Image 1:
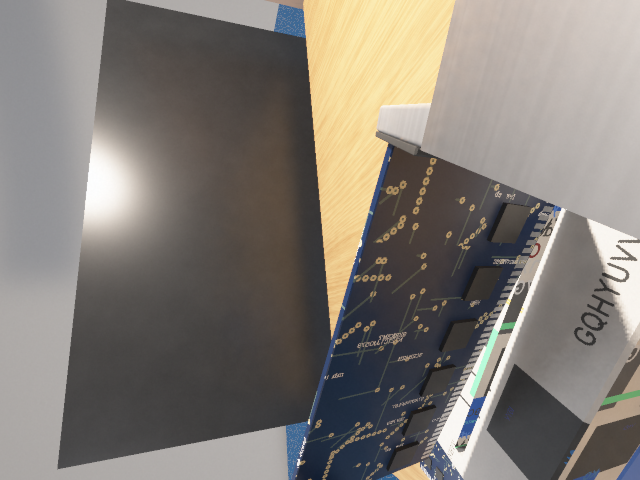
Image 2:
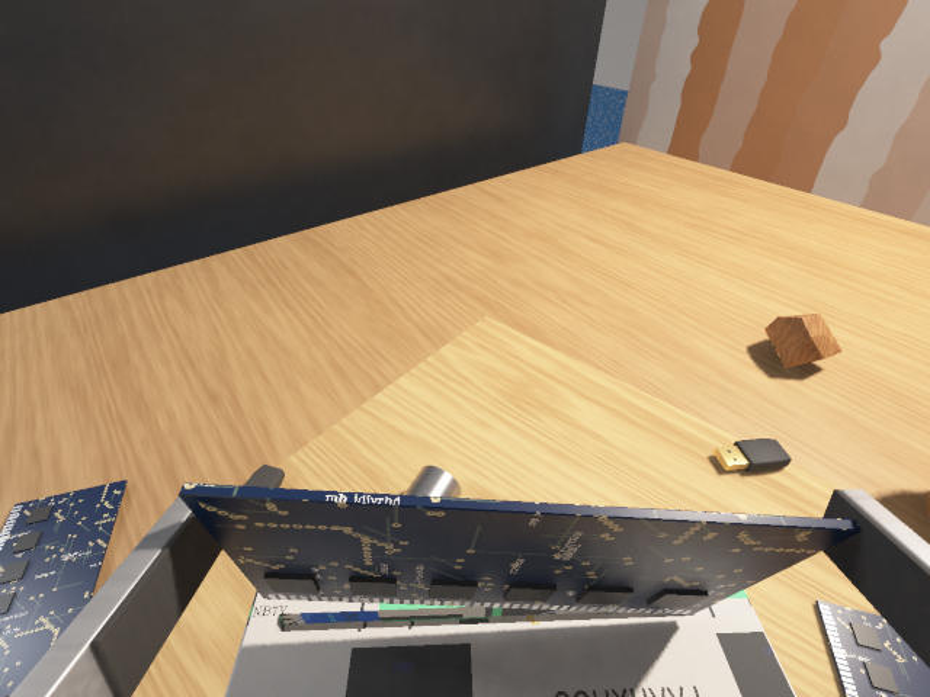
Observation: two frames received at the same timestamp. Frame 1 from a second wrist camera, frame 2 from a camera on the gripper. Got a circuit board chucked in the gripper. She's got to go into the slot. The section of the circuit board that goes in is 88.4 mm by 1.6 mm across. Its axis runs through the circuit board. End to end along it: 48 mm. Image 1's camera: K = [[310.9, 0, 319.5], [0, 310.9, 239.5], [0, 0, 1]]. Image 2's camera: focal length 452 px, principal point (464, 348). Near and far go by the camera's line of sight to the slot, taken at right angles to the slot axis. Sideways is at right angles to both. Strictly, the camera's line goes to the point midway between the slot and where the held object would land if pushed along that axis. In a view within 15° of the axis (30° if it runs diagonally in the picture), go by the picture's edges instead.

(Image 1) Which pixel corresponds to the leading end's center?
(482, 343)
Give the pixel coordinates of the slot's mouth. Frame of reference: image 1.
(502, 338)
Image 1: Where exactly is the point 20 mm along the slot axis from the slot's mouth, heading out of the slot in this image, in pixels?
(442, 346)
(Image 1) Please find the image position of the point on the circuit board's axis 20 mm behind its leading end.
(428, 354)
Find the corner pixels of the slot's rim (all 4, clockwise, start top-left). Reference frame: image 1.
(559, 172), (574, 175), (462, 456), (455, 446)
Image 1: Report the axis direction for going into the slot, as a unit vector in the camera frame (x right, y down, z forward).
[0.95, 0.00, 0.31]
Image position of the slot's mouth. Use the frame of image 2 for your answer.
(487, 614)
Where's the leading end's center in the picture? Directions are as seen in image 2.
(485, 603)
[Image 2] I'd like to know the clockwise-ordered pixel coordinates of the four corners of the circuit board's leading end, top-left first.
(277, 590), (680, 606), (682, 614), (275, 599)
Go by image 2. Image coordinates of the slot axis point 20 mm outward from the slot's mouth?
(491, 573)
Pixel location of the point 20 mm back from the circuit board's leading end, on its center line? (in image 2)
(502, 573)
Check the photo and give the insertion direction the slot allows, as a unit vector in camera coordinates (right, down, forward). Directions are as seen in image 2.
[-0.01, 0.77, 0.64]
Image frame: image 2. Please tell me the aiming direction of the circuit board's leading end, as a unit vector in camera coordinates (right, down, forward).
[-0.11, 0.67, 0.73]
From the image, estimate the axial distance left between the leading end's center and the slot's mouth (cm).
0.7
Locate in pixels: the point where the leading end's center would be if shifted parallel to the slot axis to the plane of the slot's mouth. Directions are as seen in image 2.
(484, 617)
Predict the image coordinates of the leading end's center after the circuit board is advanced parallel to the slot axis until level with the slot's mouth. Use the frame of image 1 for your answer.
(503, 341)
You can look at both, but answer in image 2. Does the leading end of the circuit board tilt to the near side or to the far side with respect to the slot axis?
Far side
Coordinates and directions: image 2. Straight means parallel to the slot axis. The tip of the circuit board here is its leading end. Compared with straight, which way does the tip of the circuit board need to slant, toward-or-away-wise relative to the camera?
Toward the camera
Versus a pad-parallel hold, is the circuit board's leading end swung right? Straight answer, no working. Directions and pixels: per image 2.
No
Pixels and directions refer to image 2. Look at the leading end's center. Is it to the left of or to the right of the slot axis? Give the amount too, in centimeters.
0.1 cm left
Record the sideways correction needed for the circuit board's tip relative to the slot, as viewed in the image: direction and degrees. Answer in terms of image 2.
Right, 7°
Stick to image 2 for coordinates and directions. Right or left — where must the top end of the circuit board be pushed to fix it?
It must be pushed to the left.
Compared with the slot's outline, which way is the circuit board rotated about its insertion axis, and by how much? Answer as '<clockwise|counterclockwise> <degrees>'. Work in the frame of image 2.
clockwise 2
